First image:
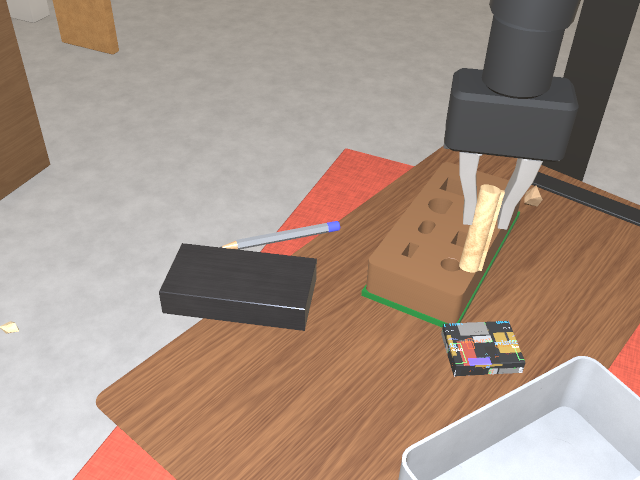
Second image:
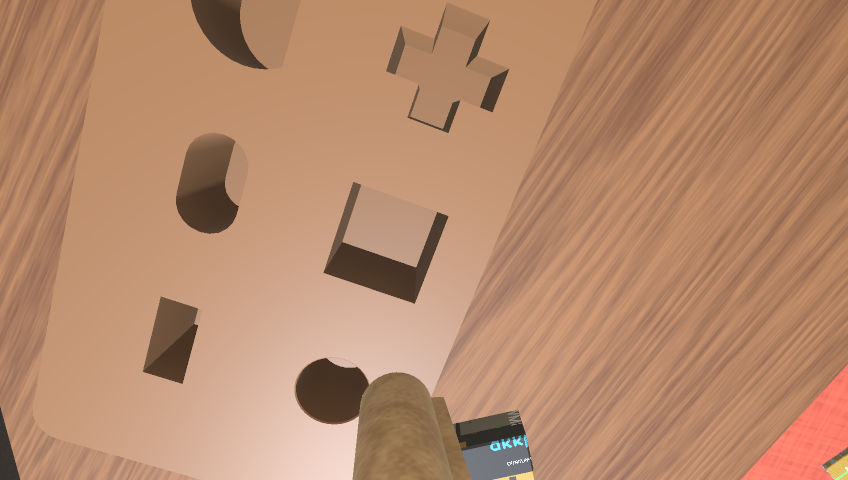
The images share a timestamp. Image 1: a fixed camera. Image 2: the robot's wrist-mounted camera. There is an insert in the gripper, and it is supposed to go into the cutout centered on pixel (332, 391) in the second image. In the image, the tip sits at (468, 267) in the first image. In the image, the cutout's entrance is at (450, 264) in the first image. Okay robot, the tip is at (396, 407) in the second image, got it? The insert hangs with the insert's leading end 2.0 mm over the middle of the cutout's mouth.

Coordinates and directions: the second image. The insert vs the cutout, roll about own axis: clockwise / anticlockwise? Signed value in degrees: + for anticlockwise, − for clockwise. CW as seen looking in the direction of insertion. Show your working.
Across its tip, its midline runs from (354, 409) to (437, 406)
Matched to the cutout, that would run from (356, 395) to (435, 419)
So it's rolled about 19° anticlockwise
So: +19
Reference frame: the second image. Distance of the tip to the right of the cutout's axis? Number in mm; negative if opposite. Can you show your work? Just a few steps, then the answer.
Tip at (396, 407), cutout at (332, 391)
Gap along the axis ≈ 2.0 mm
Pushed straight in, it lands at (396, 402)
Its miss has a component of 65.1 px to the right
Scale that way ≈ 4.25 px/mm
Offset = 65.1 / 4.25 = 15.3 mm
So: +15.3
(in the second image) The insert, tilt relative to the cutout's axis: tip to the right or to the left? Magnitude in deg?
left, 3°
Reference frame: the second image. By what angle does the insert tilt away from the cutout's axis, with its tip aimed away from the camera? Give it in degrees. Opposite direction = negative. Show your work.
Tip at (396, 407)
20 mm back along its center line: (399, 450)
If it were straight, that would be at (390, 469)
The difference has a component of 18.7 px nearer to the camera
At about 4.44 px/mm, that's 18.7 / 4.44 = 4.2 mm
Its tail end leans asin(4.2 / 20) = 12° that way, so its tip points further from the camera
So: +12
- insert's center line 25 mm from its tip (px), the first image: (475, 242)
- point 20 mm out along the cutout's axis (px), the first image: (454, 246)
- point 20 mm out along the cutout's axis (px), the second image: (314, 449)
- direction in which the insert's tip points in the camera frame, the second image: [-0.10, -0.06, 0.99]
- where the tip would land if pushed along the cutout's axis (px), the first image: (468, 268)
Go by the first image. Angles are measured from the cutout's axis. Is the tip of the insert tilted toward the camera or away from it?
toward
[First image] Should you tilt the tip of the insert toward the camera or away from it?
away
